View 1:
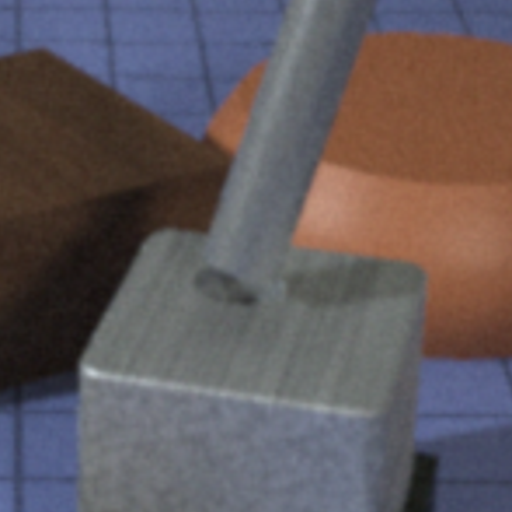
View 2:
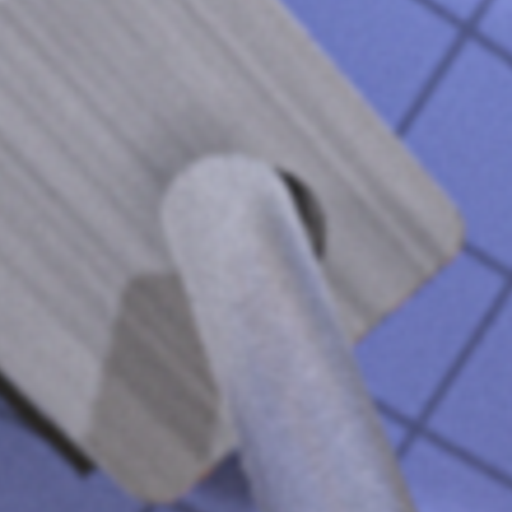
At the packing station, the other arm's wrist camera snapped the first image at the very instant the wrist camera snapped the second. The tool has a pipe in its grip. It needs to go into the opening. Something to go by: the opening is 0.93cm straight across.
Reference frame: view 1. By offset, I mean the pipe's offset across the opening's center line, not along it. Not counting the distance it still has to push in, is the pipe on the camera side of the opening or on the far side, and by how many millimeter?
On the camera side, 4 mm.
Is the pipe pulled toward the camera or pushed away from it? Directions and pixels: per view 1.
pulled
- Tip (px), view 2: [226, 209]
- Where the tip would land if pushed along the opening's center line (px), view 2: [213, 199]
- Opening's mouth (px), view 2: [258, 233]
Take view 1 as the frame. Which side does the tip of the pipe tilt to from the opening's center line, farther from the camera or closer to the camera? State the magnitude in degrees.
Closer, 8.6°
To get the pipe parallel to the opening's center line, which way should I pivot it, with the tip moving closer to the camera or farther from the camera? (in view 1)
Farther
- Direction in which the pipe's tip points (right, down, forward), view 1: [-0.30, 0.92, 0.25]
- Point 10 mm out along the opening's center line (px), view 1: [243, 194]
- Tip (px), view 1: [240, 266]
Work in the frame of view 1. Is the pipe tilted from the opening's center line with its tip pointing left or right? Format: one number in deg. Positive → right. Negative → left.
-15.7
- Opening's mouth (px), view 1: [238, 283]
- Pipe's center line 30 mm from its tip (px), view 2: [314, 446]
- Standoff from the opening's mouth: 4 mm
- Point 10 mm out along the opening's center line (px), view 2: [296, 260]
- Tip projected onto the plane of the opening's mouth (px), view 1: [238, 300]
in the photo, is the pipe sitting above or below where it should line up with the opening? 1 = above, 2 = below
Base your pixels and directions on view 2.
1
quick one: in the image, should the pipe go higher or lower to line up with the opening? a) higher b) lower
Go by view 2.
b
